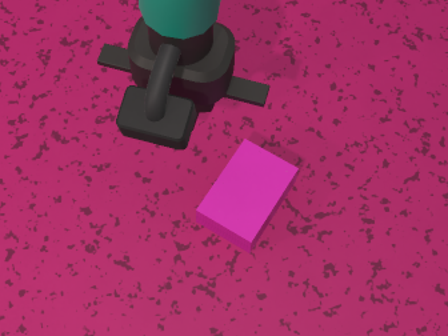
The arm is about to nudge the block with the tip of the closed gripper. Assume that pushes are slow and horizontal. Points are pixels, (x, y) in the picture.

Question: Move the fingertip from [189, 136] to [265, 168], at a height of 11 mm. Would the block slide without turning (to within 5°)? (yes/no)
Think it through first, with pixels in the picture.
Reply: In the picture, it goes mostly right.
The center of mass is at [247, 195].
The push's line passes above the center of mass.
Pushing right, above the center of mass, turns it clockwise.
Answer: no
